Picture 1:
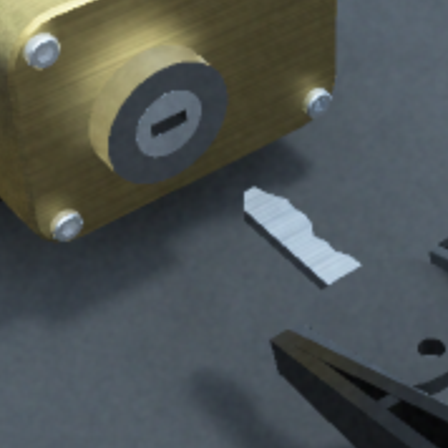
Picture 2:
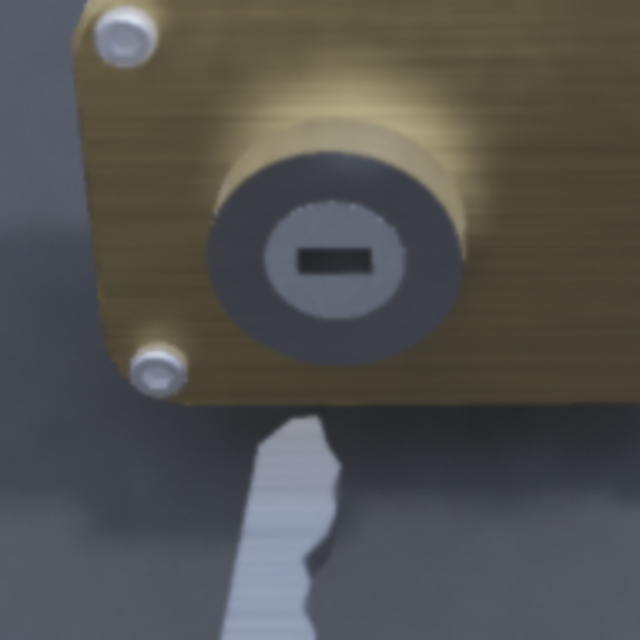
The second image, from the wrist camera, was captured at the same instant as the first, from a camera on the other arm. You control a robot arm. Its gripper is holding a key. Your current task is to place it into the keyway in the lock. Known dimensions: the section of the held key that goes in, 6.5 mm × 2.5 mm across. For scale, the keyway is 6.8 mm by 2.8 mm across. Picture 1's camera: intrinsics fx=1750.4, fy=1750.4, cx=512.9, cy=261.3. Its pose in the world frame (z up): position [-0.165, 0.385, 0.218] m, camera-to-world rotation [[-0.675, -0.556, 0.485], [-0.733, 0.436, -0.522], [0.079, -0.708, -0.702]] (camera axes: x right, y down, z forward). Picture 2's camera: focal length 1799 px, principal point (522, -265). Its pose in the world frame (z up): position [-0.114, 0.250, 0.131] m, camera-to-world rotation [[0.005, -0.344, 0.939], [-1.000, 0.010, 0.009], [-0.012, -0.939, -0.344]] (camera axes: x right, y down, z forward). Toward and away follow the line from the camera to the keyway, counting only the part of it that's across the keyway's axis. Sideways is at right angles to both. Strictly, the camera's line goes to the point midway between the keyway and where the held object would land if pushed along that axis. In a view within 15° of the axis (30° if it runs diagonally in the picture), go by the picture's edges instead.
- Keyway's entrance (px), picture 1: (169, 123)
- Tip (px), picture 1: (249, 195)
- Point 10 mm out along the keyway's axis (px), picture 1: (205, 156)
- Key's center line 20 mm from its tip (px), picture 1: (330, 267)
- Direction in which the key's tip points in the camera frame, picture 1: [-0.68, -0.55, 0.48]
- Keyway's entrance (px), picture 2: (334, 261)
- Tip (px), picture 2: (306, 430)
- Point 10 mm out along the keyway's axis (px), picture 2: (322, 334)
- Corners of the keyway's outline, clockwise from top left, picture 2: (296, 248), (371, 247), (373, 273), (297, 274)
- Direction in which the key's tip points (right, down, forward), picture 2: [0.00, -0.34, 0.94]
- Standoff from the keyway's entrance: 21.5 mm
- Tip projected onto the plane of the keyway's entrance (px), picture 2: (335, 261)
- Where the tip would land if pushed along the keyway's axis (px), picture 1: (169, 123)
